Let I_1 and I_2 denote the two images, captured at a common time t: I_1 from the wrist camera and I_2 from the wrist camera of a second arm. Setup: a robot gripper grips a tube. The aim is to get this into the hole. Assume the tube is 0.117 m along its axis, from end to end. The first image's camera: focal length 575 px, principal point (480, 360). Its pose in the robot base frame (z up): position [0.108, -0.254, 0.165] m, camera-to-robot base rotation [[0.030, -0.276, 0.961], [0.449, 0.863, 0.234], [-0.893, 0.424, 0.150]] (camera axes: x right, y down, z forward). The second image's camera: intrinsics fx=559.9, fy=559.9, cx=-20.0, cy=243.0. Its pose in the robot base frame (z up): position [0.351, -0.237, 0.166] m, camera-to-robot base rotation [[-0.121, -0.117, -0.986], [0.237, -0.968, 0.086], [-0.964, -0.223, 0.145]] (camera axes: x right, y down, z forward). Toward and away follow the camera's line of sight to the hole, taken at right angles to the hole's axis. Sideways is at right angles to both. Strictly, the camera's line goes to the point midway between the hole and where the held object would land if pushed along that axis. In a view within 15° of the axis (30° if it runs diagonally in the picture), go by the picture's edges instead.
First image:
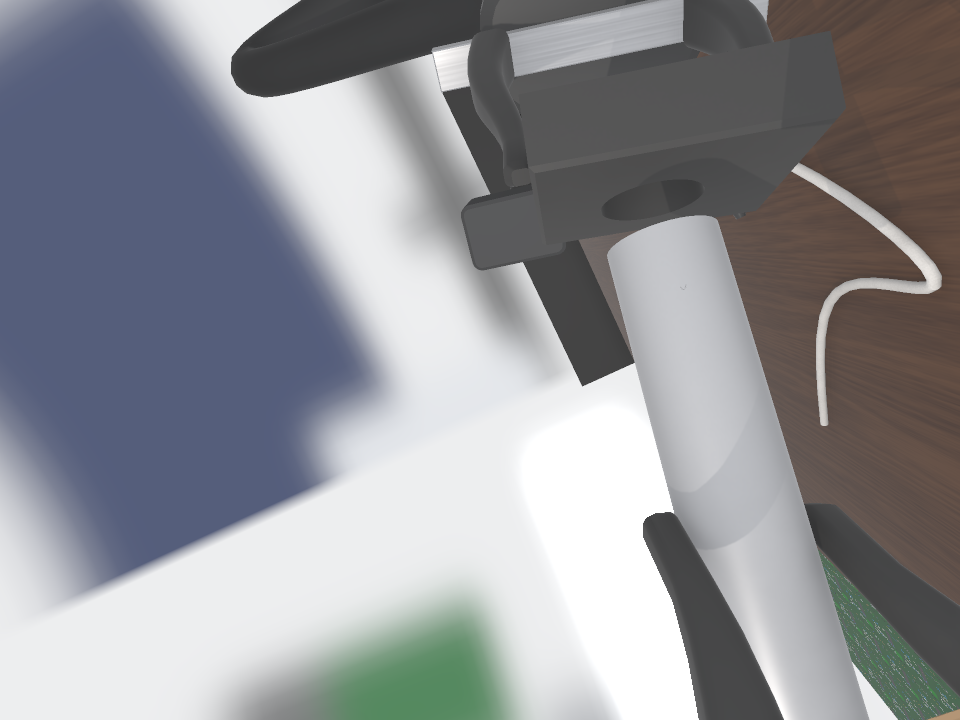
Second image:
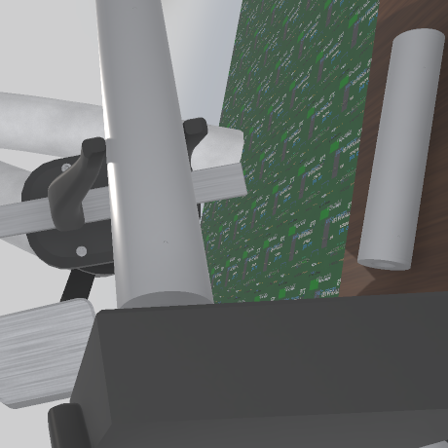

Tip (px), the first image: (661, 241)
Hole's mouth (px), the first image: (651, 201)
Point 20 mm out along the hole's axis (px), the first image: (664, 284)
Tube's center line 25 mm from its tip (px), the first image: (696, 368)
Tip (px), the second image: (165, 312)
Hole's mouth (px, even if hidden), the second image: (236, 347)
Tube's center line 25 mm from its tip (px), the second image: (154, 221)
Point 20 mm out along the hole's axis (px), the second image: (209, 246)
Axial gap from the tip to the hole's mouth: 16.4 mm
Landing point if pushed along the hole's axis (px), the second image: (180, 385)
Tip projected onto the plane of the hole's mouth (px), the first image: (648, 159)

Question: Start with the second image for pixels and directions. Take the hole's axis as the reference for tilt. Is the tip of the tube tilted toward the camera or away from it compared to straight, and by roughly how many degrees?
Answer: Toward the camera, 5°

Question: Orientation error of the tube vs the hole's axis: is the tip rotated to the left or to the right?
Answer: Left

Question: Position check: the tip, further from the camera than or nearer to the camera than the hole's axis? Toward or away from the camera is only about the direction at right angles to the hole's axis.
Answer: Further

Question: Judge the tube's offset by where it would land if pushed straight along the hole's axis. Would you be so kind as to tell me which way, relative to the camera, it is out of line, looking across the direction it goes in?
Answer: Away from the camera
